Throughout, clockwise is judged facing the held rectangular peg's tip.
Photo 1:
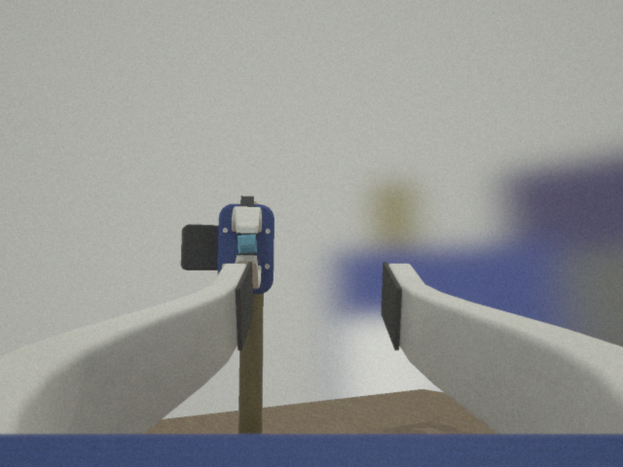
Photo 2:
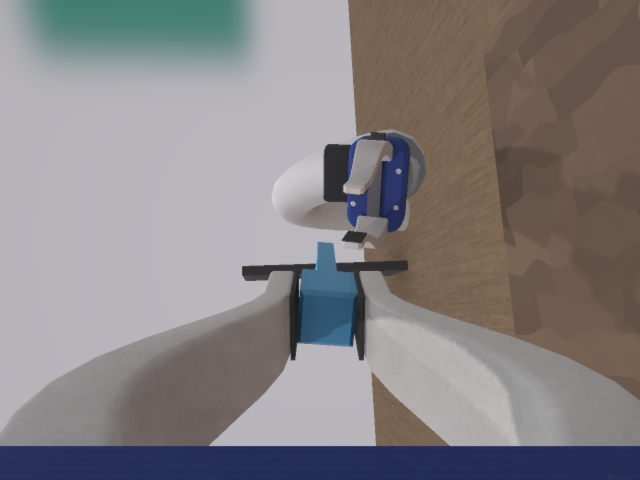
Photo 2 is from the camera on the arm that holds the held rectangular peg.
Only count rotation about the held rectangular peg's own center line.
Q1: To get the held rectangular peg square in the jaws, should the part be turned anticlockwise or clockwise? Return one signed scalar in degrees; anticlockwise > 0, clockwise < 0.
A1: -4
